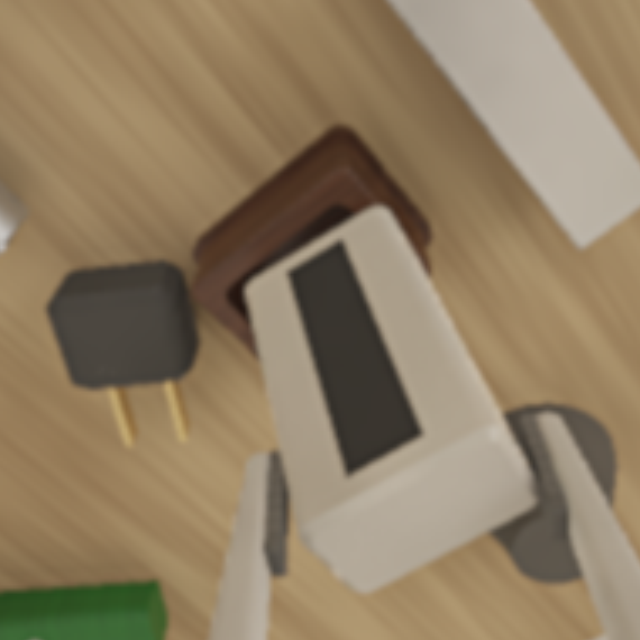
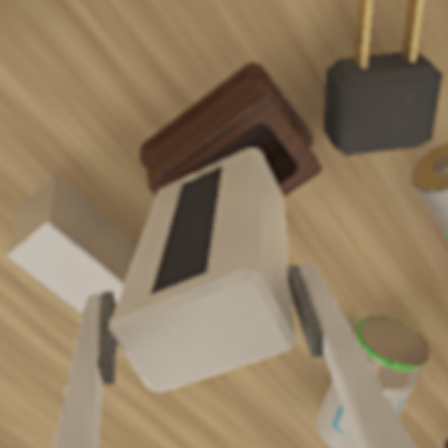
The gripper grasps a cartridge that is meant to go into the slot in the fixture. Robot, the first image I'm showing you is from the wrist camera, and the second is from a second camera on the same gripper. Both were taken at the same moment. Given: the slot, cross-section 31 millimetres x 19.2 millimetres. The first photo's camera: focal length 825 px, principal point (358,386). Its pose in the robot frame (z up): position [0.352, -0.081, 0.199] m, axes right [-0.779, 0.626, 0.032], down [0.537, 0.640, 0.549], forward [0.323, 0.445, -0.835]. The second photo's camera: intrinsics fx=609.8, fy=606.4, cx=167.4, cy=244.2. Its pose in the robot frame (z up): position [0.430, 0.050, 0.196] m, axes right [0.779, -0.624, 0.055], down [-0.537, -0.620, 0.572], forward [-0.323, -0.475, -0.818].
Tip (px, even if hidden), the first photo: (333,276)
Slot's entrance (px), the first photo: (310,282)
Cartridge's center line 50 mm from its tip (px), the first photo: (401,457)
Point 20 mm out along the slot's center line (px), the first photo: (309,333)
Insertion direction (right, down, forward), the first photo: [-0.03, -0.55, 0.84]
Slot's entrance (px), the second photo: (235,178)
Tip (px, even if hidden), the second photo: (219,196)
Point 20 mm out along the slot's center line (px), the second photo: (247,218)
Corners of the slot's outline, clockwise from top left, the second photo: (168,187), (263,118), (302,169), (210,232)
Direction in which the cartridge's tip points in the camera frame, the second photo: [0.13, -0.48, 0.87]
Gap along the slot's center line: 4.0 mm
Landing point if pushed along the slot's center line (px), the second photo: (218,189)
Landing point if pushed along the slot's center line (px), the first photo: (333,267)
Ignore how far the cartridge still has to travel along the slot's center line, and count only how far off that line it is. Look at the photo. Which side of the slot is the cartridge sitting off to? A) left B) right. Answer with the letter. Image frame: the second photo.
A
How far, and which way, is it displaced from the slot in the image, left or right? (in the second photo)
5.2 mm left
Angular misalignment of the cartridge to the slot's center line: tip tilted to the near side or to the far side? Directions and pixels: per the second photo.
Far side
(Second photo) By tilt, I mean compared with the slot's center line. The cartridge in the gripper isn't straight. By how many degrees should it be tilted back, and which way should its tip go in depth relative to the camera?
9°, tip toward the camera
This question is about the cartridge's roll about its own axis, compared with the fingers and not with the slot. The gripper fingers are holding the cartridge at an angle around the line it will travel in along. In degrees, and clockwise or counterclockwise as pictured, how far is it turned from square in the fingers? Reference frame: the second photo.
21 degrees, counterclockwise
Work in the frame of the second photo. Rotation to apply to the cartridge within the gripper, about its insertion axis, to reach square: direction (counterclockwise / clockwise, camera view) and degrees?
clockwise, 21°
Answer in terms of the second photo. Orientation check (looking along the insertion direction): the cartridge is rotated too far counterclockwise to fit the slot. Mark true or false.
False
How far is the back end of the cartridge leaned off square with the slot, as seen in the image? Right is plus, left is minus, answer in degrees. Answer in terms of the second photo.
-9°
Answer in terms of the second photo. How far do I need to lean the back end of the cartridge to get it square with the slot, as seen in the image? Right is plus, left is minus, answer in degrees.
9°
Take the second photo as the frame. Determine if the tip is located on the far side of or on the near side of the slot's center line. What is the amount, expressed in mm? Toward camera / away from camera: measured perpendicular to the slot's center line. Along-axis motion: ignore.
Far side, 1.7 mm
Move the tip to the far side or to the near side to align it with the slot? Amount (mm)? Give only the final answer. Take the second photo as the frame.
Near side, 1.7 mm
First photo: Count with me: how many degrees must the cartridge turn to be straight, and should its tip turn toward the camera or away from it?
6 degrees, away from the camera.
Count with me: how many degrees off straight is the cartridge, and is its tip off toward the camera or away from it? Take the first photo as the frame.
6 degrees, toward the camera.
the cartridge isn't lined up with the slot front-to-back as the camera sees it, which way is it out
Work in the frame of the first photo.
forward, toward the camera
